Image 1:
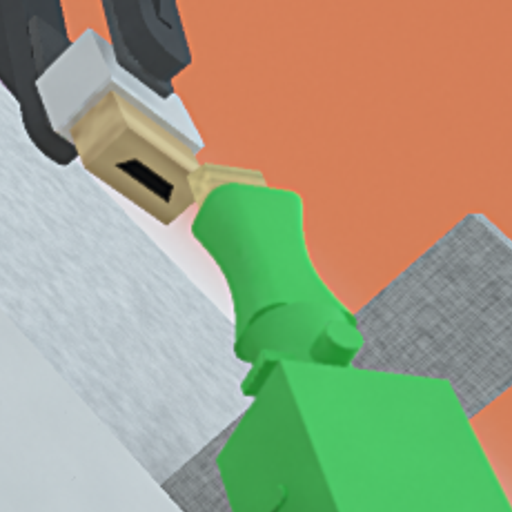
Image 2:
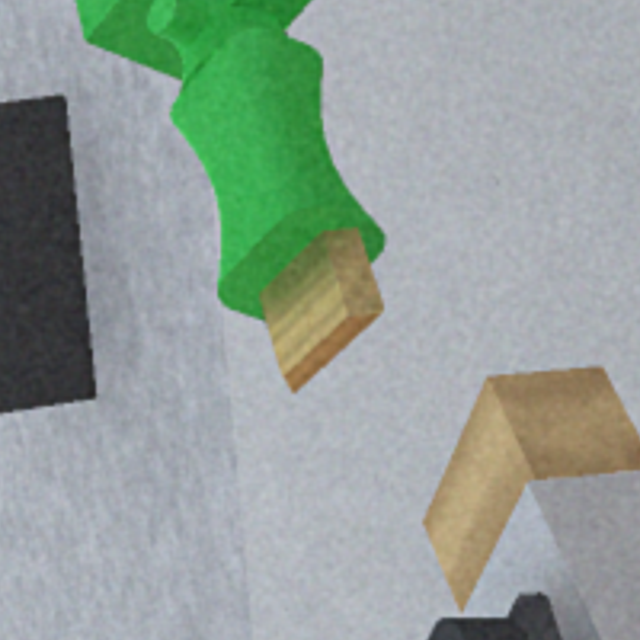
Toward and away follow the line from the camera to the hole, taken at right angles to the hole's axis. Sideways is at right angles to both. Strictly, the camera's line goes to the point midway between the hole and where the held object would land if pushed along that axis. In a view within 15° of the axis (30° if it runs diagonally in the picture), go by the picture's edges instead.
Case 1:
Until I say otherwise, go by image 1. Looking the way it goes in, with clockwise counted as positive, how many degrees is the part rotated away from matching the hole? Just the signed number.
-27

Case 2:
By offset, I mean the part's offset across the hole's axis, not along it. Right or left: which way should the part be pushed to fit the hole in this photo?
It should be pushed to the left.

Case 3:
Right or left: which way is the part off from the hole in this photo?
It's off to the right.

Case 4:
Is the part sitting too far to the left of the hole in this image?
No

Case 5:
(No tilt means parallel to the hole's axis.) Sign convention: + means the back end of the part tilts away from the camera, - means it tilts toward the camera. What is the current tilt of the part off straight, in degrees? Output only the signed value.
+2

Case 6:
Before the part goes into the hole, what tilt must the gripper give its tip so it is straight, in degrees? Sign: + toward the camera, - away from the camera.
-2°

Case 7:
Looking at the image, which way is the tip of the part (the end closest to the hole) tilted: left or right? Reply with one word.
right

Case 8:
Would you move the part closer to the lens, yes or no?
No
